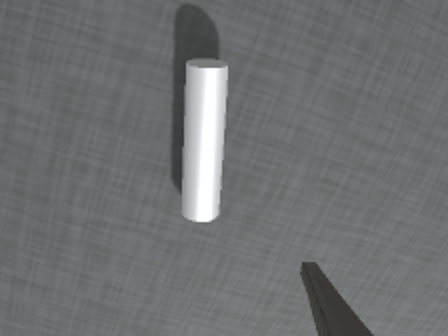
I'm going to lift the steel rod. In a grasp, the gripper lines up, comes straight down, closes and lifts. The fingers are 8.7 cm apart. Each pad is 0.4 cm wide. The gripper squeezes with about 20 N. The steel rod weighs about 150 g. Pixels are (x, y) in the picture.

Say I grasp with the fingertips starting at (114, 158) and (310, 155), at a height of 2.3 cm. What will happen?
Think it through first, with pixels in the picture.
Way in: clear.
Between the pads: nothing. They close 0.4 cm short of it.
Answer: The fingers miss it, and close on air.
